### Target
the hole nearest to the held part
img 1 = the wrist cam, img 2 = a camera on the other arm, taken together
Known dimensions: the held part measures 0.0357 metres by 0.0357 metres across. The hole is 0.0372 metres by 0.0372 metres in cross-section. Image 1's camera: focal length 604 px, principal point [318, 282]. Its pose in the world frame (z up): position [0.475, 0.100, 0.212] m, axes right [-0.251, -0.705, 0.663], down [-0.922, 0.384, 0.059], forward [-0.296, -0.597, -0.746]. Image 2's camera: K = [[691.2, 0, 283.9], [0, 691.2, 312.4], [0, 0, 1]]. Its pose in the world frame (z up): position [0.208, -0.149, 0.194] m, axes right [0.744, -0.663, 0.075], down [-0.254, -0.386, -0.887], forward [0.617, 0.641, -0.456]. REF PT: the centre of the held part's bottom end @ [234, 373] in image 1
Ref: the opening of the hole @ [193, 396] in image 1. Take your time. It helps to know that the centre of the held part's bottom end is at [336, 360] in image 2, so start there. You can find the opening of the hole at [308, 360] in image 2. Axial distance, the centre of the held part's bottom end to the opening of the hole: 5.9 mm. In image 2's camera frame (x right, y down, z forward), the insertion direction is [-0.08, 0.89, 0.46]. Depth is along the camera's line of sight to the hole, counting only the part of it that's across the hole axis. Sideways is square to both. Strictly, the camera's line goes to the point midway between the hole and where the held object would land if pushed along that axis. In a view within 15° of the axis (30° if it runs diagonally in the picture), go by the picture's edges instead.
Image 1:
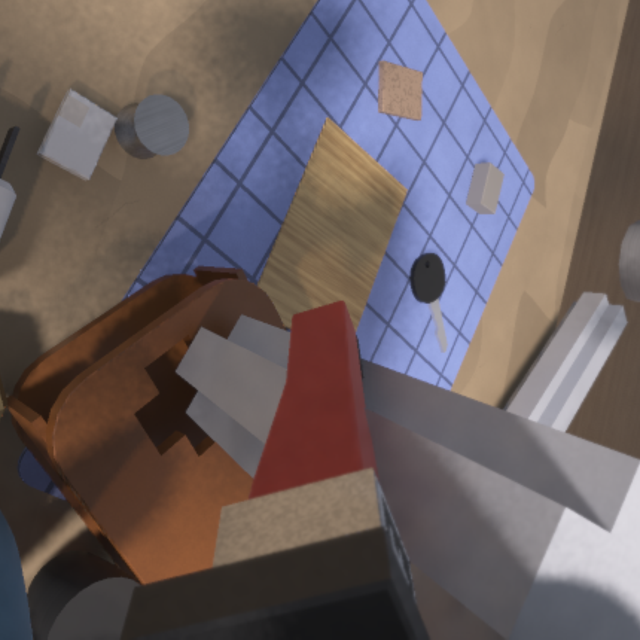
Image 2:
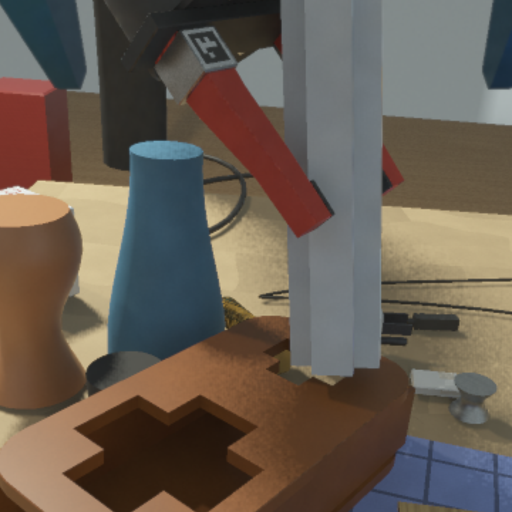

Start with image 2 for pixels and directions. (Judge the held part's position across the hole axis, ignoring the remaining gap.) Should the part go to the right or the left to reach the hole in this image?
The left

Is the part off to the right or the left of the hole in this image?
The right

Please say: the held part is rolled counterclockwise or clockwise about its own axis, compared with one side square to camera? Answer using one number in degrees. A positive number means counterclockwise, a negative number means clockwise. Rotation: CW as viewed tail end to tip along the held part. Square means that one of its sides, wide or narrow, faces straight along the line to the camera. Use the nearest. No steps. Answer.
-6

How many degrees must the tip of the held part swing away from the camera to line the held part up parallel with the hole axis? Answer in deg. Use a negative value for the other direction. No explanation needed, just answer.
11

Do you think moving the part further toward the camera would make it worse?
Yes

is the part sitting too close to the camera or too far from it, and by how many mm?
too close to the camera, 7.0 mm

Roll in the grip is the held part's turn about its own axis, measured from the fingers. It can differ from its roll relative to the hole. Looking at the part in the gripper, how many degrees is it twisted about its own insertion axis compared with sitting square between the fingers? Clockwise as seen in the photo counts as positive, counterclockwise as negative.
-30°

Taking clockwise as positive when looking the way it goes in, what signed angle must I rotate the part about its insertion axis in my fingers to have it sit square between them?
30°

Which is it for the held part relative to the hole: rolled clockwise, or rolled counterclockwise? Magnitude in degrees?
Counterclockwise, 29°

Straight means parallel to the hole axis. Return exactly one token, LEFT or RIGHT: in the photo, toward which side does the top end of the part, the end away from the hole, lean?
LEFT

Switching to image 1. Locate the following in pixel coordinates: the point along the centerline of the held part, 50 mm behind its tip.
[302, 415]

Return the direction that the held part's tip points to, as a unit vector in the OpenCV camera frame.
[-0.47, -0.09, 0.88]

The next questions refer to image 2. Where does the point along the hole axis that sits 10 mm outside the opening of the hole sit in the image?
[310, 340]

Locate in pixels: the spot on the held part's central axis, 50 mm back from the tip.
[335, 240]

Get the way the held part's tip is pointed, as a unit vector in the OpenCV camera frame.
[0.03, 0.96, 0.26]

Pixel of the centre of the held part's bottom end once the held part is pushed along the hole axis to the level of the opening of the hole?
[334, 372]

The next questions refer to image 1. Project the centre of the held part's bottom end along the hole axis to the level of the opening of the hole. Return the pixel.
[224, 370]

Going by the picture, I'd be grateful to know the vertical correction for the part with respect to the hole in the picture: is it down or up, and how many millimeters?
Down, 11.2 mm

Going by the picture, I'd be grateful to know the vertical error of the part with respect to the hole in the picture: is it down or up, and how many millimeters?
Up, 11.2 mm
